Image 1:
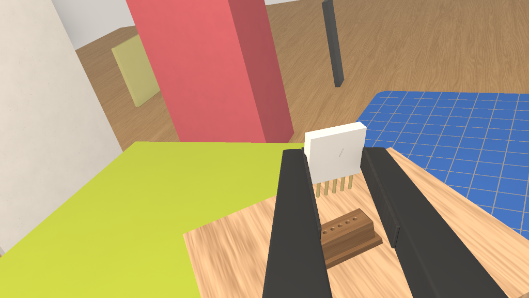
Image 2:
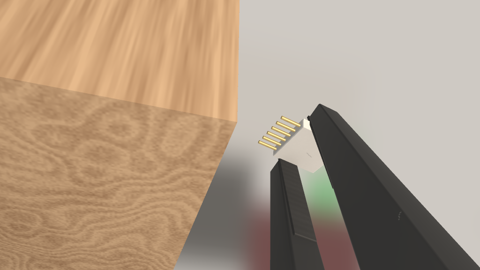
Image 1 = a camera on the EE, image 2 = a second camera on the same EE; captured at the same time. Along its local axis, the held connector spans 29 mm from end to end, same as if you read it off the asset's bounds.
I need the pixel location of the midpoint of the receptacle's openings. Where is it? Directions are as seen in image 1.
[336, 227]
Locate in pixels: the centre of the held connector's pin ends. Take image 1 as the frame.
[329, 193]
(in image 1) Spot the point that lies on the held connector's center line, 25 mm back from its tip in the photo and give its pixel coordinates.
[335, 138]
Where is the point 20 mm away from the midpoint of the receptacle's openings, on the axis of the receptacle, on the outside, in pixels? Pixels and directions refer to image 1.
[329, 188]
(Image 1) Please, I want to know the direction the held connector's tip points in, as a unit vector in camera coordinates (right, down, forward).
[0.01, 0.84, 0.54]
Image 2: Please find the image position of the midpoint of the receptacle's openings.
[226, 122]
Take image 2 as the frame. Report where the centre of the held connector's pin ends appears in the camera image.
[269, 130]
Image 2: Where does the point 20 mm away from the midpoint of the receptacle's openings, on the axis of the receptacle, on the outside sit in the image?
[275, 131]
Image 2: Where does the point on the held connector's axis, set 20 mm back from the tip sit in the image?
[311, 148]
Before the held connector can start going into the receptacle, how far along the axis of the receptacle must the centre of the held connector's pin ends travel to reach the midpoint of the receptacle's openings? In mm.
17.5 mm
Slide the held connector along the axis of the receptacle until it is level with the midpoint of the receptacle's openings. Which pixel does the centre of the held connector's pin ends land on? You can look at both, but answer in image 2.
[226, 121]
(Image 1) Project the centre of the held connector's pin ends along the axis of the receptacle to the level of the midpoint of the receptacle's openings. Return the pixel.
[336, 227]
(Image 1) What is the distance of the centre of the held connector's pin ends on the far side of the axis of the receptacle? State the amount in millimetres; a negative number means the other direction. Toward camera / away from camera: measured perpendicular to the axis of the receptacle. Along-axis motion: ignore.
0.1
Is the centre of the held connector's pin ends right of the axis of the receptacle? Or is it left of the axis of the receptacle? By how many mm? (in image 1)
0.0 mm
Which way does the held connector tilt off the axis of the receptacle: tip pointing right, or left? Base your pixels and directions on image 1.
left
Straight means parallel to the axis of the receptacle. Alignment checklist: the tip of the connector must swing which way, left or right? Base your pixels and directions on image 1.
right
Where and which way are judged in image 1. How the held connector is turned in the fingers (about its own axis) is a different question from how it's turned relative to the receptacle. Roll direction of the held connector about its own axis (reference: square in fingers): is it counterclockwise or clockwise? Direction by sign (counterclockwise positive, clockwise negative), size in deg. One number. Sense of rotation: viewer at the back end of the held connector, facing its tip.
19
